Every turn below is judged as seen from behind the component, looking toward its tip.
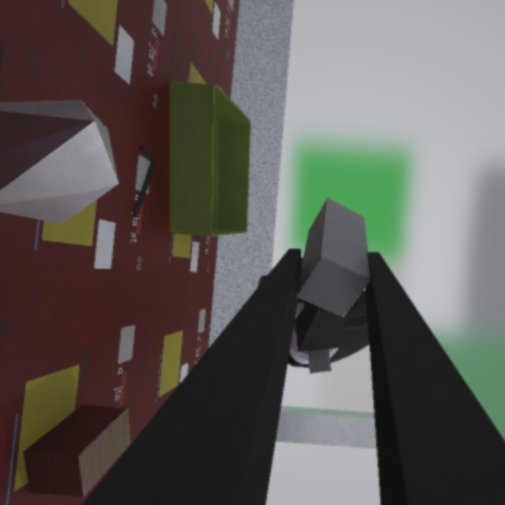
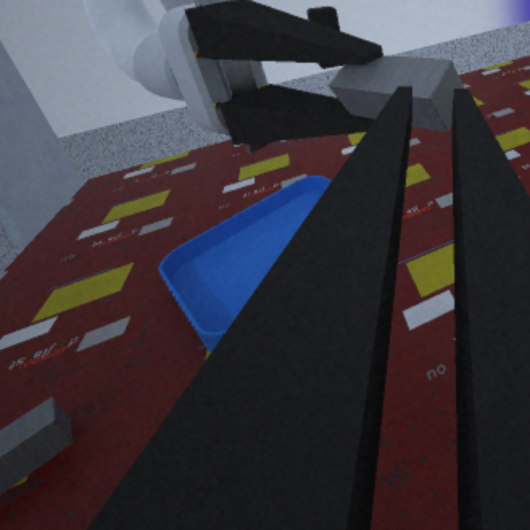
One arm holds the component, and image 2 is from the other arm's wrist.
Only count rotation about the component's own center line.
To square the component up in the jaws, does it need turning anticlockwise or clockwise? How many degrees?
26.8° anticlockwise

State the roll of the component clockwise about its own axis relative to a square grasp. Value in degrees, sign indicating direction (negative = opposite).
26.8
